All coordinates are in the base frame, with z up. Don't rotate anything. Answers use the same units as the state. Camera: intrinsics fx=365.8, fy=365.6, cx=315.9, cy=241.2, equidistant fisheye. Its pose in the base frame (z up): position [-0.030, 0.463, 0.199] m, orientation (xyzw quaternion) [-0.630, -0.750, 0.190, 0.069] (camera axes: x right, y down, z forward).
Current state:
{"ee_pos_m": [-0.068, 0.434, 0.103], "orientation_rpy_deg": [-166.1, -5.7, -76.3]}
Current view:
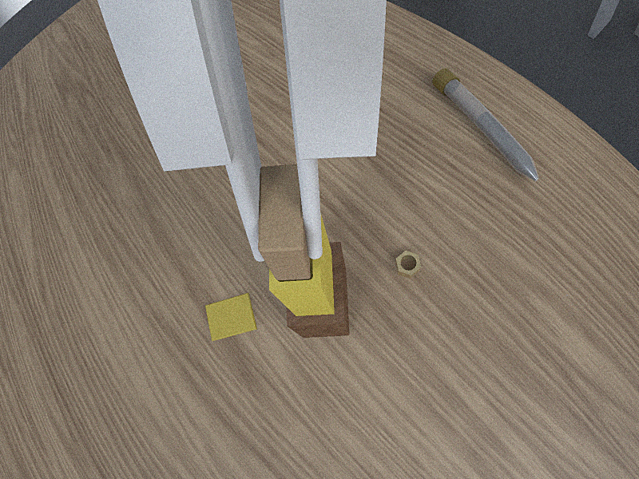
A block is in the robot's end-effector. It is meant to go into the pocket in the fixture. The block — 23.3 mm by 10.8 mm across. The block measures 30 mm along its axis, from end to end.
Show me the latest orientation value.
[-166.1, -5.7, -76.3]
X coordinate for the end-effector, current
-0.068 m
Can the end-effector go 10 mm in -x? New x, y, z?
[-0.078, 0.434, 0.103]
